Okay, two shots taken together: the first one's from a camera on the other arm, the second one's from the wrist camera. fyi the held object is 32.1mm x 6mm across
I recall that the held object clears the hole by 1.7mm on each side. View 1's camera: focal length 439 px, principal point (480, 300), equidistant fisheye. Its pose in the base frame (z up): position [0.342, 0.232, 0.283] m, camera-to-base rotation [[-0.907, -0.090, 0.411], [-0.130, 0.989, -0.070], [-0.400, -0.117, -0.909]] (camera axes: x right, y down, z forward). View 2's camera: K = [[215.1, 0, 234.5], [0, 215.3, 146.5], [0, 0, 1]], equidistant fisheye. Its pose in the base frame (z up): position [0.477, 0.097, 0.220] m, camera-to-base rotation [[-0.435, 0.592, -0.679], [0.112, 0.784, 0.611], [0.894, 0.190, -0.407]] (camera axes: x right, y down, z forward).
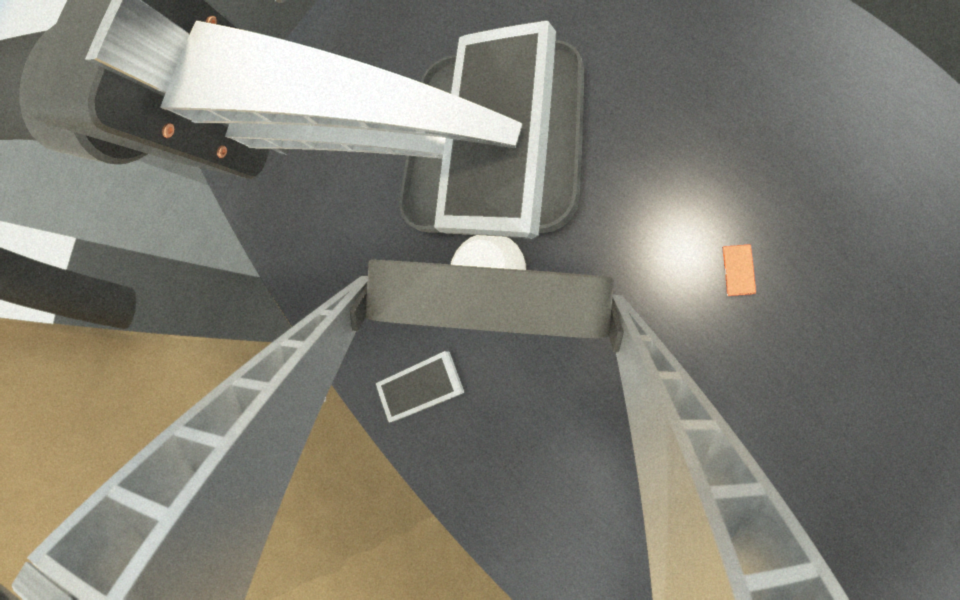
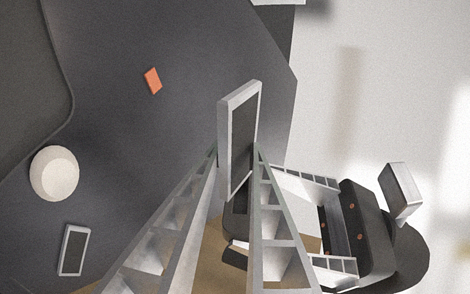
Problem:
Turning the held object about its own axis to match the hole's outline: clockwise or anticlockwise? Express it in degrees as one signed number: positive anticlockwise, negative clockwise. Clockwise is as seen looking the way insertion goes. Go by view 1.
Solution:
27
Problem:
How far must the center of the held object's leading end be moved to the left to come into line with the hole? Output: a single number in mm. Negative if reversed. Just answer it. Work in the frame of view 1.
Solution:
-1.5
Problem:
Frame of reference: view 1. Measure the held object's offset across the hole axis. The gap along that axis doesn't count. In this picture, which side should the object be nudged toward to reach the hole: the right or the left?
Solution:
It should be nudged toward the right.
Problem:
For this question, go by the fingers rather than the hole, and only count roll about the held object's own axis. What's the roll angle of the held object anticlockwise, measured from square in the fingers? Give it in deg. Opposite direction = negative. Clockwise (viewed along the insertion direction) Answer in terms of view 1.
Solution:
-27
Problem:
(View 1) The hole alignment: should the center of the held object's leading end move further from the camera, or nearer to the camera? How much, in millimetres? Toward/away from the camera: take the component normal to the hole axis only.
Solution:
3.1 mm nearer
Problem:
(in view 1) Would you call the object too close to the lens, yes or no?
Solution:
No
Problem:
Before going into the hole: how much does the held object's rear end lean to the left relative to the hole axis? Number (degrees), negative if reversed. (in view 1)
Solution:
-2
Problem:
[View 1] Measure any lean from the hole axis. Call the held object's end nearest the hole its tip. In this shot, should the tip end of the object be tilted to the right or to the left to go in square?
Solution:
It should be tilted to the right.
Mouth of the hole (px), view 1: (486, 267)
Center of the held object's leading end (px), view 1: (483, 235)
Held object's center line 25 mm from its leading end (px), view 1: (492, 153)
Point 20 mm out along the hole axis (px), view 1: (491, 198)
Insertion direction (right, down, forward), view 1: [-0.07, 1.00, 0.07]
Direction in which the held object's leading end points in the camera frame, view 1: [-0.11, 0.99, 0.07]
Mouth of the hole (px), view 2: (241, 192)
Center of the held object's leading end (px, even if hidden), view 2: (237, 185)
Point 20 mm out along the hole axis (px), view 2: (242, 173)
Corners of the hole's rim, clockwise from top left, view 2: (236, 172), (248, 173), (246, 214), (232, 212)
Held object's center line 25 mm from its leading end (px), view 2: (238, 157)
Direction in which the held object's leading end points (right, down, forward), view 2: [-0.03, 0.77, 0.63]
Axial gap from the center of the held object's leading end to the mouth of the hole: 9.5 mm
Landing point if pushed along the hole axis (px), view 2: (236, 193)
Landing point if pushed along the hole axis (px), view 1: (481, 267)
